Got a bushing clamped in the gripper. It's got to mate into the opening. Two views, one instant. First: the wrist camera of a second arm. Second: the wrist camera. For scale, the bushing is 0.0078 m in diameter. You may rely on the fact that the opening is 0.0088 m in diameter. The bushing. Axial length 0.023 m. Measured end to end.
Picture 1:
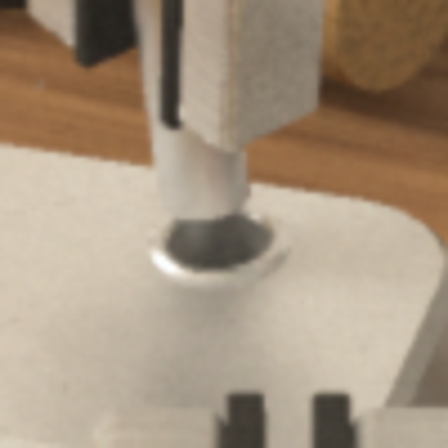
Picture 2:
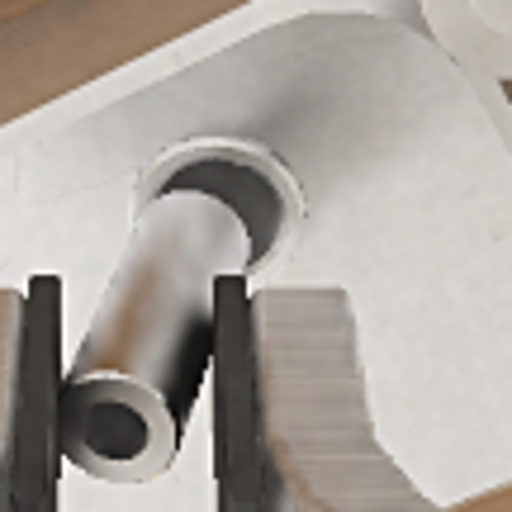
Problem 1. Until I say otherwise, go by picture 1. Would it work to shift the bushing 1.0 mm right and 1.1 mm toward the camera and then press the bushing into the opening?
Not yet. Tilt the bushing's back end 5° right and 5° toward the camera, pivoting on its tip. Then make that move, and slide it straight in.
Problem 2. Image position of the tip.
[205, 198]
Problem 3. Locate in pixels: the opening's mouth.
[218, 236]
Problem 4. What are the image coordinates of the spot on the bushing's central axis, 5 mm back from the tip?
[198, 146]
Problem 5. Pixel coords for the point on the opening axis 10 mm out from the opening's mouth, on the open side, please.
[214, 138]
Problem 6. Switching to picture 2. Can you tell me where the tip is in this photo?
[191, 242]
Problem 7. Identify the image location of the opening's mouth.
[216, 220]
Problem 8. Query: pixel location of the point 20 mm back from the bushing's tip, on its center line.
[126, 402]
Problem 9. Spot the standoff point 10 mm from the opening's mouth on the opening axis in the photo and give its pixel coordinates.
[206, 293]
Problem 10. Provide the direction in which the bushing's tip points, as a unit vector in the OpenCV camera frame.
[0.21, -0.38, 0.90]
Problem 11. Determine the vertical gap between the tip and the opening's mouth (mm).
3.3 mm
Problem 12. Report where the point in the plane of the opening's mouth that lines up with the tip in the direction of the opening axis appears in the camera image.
[194, 220]
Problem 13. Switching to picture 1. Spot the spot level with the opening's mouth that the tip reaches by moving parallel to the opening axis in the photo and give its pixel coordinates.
[207, 229]
